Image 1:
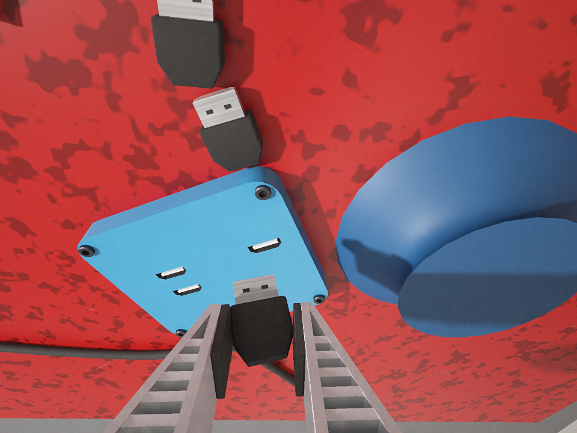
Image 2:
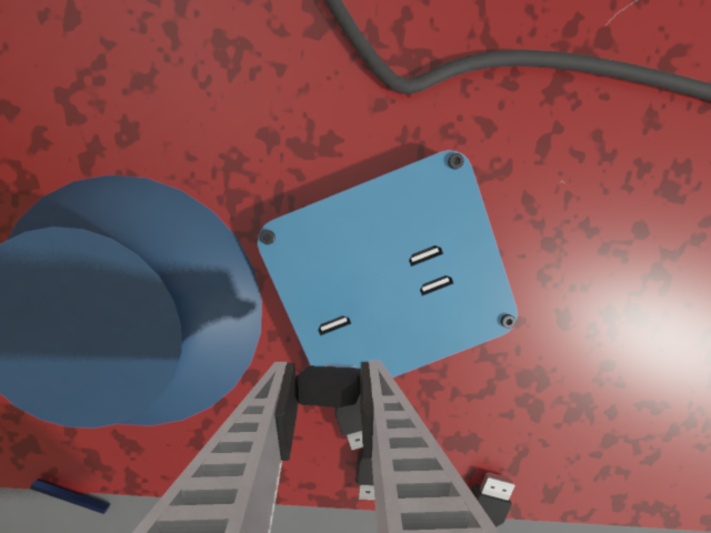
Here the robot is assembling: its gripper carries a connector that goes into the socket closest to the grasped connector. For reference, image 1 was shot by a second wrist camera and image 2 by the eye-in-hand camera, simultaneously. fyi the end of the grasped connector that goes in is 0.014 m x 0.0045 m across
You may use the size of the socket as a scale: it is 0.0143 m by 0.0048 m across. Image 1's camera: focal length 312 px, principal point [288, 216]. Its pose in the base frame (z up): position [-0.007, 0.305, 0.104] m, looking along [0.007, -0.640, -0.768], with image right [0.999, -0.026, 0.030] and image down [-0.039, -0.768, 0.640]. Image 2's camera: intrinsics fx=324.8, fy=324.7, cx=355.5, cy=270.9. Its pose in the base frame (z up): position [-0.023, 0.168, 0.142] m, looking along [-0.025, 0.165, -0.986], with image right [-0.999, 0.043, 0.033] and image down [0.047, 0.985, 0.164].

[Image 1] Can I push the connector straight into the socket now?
No. Tilt the connector's back end 12.1 degrees left and 10.1 degrees closer to the camera, pivoting on its tip. Turn it 21.3 degrees counterclockwise, as seen from its back end. Move the connector 3.7 mm right and 8.0 mm farther from the camera. Then slide it straight in.
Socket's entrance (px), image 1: [265, 246]
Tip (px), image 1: [253, 280]
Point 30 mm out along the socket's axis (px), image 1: [263, 308]
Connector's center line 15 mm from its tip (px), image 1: [261, 322]
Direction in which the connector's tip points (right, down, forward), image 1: [-0.22, -0.76, 0.61]
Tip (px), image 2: [340, 370]
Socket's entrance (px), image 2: [333, 324]
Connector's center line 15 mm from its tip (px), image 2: [330, 383]
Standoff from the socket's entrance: 24.5 mm
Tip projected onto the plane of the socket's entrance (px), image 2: [341, 343]
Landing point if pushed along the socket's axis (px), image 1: [257, 232]
